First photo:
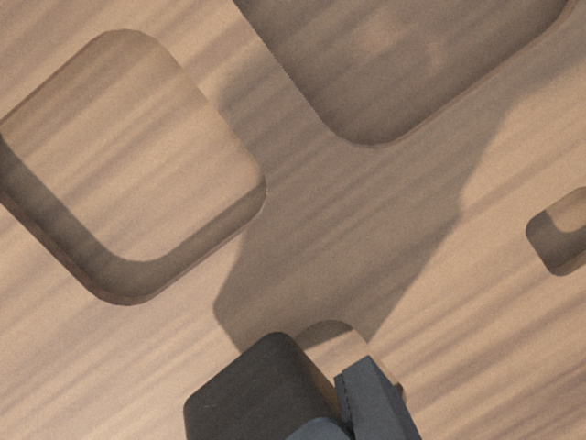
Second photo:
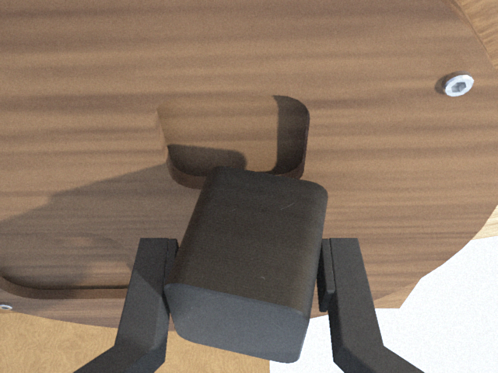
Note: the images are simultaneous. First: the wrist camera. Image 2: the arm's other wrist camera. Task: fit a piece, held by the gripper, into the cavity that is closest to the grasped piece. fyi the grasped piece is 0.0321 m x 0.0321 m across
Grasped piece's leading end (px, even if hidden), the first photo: (265, 405)
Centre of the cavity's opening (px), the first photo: (321, 396)
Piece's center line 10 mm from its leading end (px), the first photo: (275, 430)
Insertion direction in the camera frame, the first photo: [-0.03, -0.32, 0.95]
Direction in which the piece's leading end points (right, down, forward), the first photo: [-0.26, -0.26, 0.93]
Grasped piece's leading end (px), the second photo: (265, 210)
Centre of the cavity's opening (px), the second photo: (234, 148)
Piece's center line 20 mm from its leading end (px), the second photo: (249, 272)
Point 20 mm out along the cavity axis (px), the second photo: (232, 212)
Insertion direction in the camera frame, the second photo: [0.00, -0.83, 0.56]
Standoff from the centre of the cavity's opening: 11.2 mm
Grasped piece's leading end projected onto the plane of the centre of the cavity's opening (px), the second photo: (264, 177)
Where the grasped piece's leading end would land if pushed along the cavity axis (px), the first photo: (266, 378)
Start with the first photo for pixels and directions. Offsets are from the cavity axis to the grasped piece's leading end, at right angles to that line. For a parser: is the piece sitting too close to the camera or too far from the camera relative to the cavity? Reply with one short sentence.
It is too close to the camera.
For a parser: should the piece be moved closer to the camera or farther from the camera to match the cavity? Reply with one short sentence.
It should be moved farther from the camera.
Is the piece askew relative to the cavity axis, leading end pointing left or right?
Left
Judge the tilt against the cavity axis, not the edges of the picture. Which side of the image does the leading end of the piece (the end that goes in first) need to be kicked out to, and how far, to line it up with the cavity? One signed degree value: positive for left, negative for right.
-14°
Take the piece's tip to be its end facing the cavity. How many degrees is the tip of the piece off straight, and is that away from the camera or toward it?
2°, away from the camera
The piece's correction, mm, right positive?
14.6 mm
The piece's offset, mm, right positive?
-14.6 mm
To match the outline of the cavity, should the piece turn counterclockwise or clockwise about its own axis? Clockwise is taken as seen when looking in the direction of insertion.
Counterclockwise
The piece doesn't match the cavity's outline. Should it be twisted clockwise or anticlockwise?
anticlockwise
